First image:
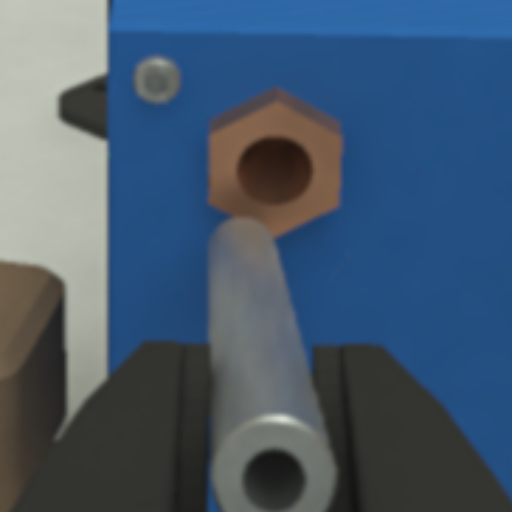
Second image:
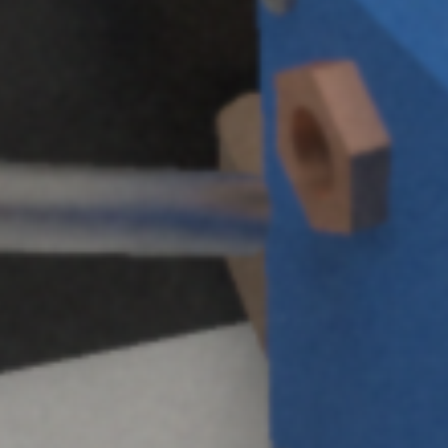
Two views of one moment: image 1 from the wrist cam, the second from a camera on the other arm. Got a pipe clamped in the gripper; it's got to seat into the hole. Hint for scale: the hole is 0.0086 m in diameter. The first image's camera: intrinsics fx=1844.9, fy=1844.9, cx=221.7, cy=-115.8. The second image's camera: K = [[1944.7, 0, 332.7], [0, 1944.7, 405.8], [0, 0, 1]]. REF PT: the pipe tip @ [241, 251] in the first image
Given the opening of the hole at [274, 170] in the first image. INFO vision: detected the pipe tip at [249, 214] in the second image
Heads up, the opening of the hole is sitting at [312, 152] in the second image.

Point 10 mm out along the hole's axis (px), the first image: [277, 213]
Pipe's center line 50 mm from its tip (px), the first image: [254, 342]
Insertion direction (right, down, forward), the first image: [0.00, -0.31, 0.95]
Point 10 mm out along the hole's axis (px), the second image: [210, 182]
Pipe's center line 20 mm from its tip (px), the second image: [53, 208]
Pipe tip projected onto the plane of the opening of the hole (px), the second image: [295, 201]
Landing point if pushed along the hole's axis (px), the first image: [241, 231]

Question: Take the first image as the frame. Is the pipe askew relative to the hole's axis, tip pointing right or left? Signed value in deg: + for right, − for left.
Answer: -1.5

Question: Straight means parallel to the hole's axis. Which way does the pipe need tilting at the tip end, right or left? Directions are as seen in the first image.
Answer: Right

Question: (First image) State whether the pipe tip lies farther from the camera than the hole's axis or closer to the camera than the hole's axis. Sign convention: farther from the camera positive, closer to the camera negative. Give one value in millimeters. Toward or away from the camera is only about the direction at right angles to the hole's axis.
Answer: 7

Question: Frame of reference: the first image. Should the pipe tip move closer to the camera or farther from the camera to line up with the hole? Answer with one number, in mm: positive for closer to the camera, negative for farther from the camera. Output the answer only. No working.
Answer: 7

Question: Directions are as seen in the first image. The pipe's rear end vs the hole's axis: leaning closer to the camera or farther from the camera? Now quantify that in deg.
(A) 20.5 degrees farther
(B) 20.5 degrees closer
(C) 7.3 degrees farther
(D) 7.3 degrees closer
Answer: B

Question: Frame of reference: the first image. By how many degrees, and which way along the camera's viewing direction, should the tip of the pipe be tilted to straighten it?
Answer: 20.5° toward the camera

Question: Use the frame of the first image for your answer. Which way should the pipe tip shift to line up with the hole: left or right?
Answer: Right

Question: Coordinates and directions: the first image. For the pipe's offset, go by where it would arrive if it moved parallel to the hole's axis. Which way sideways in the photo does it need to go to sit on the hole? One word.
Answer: right
